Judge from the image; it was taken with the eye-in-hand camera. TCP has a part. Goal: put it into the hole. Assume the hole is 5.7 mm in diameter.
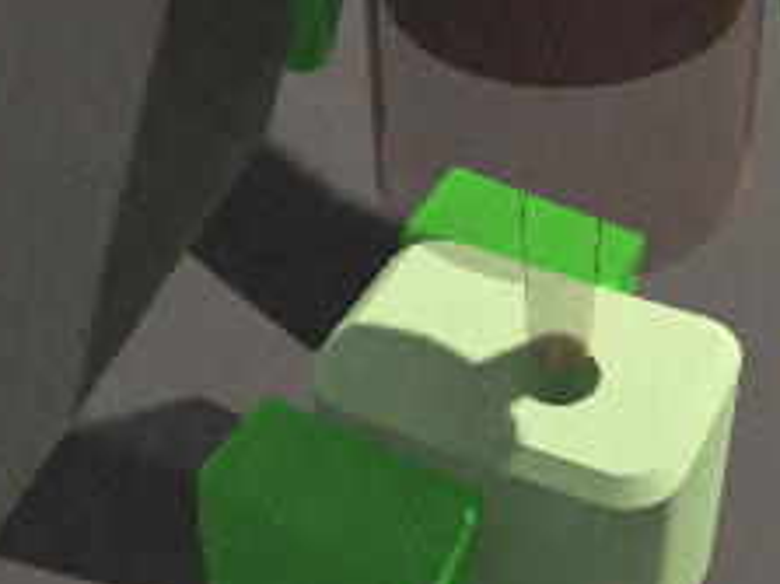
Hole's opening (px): (558, 374)
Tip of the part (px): (558, 351)
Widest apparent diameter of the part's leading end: 62 px
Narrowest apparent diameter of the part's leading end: 43 px
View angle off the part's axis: 42°

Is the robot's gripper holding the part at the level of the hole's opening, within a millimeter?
Yes
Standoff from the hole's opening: 0 mm
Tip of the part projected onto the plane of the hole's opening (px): (558, 352)

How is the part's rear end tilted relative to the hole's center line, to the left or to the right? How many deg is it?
0°

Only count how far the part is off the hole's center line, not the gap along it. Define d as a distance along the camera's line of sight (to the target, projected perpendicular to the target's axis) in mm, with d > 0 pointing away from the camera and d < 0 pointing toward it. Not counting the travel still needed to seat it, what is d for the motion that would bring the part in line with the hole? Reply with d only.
-2

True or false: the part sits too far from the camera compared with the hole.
True
